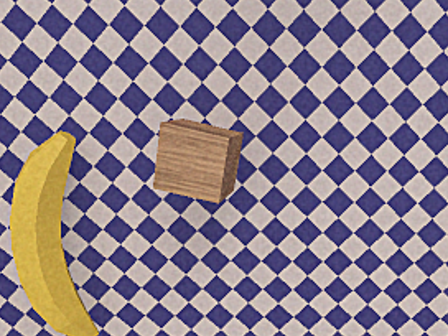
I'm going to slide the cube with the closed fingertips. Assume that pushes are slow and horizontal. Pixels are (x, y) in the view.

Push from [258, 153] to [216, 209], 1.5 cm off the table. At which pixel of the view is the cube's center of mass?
[200, 159]

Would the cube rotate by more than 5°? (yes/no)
yes
